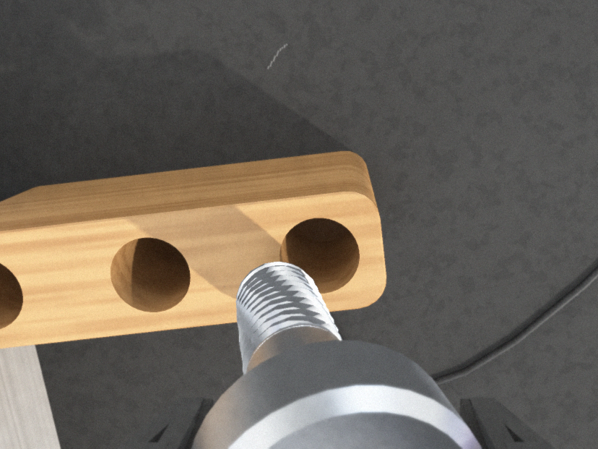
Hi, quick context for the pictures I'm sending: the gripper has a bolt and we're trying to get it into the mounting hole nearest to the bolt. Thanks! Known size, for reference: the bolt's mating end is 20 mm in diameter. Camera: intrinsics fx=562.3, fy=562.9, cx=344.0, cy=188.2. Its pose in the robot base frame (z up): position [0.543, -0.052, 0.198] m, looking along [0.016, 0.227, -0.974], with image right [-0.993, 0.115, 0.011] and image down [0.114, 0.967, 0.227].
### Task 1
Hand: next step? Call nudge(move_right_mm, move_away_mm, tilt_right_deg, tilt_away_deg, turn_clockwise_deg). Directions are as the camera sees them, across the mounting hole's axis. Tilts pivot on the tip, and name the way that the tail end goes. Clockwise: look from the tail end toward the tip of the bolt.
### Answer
nudge(8.7, -9.6, -12, 4, 0)
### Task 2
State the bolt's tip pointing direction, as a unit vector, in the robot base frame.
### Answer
[0.22, 0.00, -0.97]
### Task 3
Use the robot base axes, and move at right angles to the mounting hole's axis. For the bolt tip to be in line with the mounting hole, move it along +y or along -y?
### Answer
-y
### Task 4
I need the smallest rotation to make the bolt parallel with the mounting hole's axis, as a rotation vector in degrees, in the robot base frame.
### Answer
[0, 13, 0]
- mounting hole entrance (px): [319, 256]
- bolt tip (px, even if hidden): [276, 298]
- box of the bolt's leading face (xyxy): [238, 263, 313, 333]
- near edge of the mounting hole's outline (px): [326, 218]
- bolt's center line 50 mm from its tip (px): [313, 419]
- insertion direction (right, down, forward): [-0.01, -0.23, 0.97]
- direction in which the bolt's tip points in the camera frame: [-0.23, -0.20, 0.95]
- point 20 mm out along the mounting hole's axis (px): [316, 287]
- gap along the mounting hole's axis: 8.3 mm
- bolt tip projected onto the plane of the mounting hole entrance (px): [279, 285]
